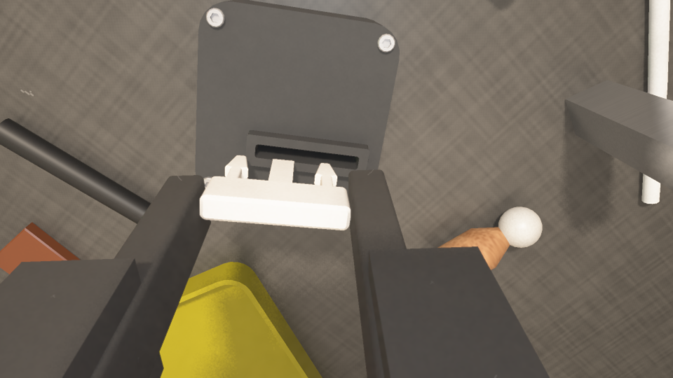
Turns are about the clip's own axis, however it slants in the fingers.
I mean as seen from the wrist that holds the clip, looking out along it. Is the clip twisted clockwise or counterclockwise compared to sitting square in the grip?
clockwise
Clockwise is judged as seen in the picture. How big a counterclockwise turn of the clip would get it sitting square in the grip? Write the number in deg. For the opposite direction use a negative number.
8
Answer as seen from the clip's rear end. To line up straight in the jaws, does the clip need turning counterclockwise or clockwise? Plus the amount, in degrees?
8° counterclockwise
